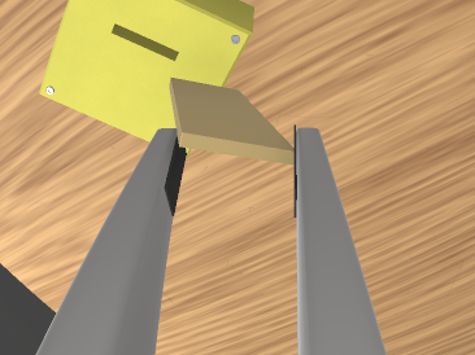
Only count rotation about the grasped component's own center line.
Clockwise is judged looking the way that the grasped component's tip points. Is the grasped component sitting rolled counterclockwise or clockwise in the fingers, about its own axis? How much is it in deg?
14.3° clockwise

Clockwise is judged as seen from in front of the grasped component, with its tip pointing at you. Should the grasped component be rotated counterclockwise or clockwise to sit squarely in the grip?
clockwise

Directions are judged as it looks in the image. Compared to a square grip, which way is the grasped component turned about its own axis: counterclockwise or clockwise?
clockwise

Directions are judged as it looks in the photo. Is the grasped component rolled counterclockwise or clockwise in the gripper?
clockwise

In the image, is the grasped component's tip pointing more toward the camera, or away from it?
away
